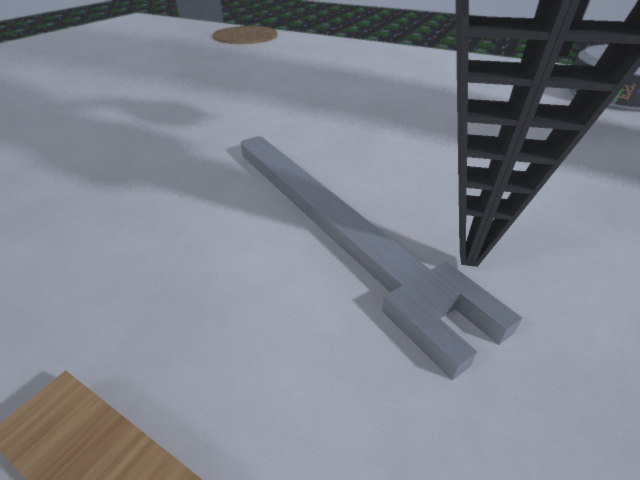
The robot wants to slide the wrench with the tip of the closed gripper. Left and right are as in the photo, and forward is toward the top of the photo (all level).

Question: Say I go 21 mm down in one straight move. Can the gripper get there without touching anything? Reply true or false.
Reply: false
